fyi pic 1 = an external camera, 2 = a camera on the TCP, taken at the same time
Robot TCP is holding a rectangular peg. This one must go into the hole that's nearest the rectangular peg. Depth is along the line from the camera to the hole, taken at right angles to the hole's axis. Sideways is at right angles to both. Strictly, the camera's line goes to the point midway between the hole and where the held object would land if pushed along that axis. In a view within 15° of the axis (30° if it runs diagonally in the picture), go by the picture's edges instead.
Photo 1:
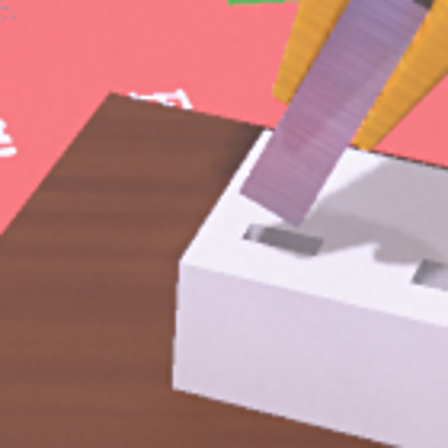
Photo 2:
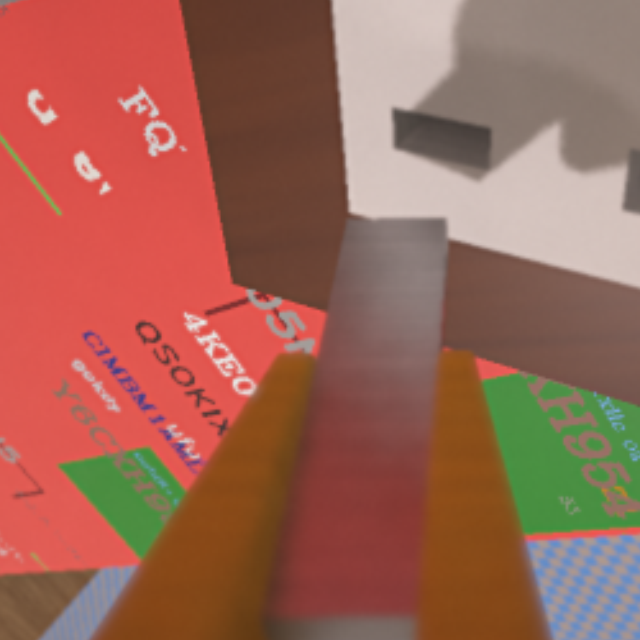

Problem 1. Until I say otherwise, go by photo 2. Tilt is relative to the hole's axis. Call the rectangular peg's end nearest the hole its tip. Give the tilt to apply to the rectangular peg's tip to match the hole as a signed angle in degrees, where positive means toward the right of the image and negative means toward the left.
+19°
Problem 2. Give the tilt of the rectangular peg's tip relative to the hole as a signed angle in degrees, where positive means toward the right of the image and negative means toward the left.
-19°
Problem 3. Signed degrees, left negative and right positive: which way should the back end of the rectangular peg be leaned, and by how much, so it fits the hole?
-19°
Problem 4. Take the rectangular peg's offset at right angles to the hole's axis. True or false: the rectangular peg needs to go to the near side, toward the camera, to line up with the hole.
True
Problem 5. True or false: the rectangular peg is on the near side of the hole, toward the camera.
False
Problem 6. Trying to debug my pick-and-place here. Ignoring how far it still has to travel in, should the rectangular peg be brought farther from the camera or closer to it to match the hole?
Closer
